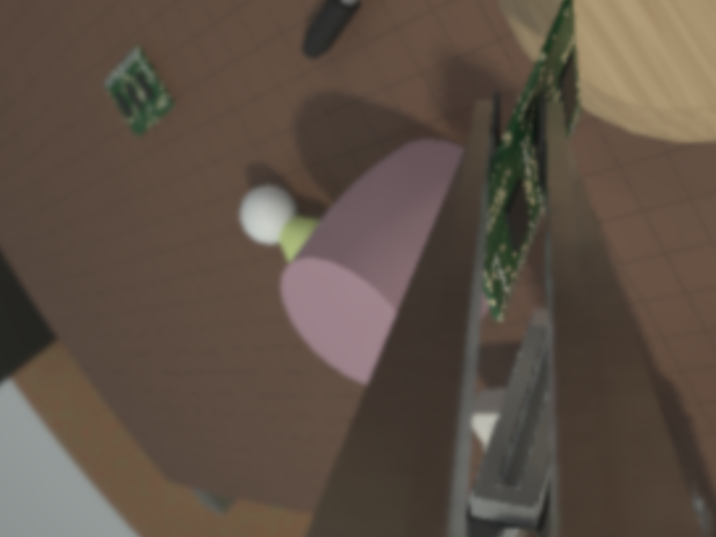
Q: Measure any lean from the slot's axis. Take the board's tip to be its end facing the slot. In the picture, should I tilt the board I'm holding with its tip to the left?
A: Yes
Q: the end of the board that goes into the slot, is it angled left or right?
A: right
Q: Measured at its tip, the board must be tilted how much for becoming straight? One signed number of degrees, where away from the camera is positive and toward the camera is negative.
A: -24°
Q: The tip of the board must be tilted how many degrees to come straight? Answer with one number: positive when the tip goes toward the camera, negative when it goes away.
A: +24°
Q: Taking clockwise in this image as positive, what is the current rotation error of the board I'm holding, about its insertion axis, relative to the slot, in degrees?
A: +7°
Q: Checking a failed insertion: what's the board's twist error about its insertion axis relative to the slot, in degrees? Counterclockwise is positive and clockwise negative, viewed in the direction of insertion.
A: -7°
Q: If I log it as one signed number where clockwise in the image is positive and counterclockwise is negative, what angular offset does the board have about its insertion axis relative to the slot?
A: 7°
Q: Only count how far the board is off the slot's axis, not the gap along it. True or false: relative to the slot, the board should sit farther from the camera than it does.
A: False
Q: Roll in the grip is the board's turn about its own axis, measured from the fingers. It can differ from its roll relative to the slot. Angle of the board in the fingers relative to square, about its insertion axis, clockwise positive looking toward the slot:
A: +18°
